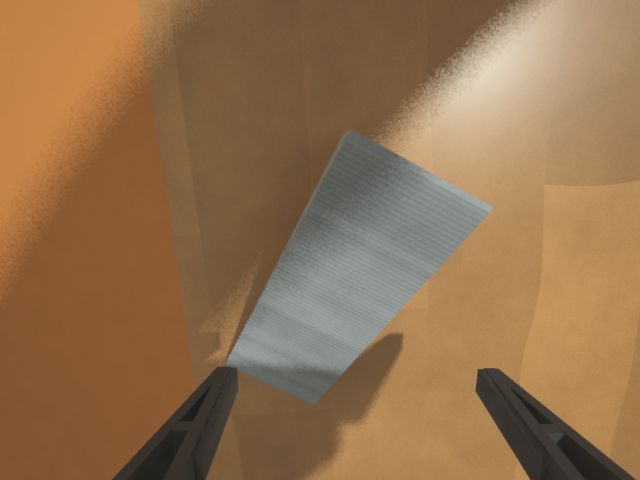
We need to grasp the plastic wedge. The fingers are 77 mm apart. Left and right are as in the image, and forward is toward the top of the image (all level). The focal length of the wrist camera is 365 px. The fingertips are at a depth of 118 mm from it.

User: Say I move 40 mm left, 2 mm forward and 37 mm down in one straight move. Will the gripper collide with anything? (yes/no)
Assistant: yes

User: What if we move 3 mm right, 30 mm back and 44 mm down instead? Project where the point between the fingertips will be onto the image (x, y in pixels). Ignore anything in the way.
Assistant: (352, 377)
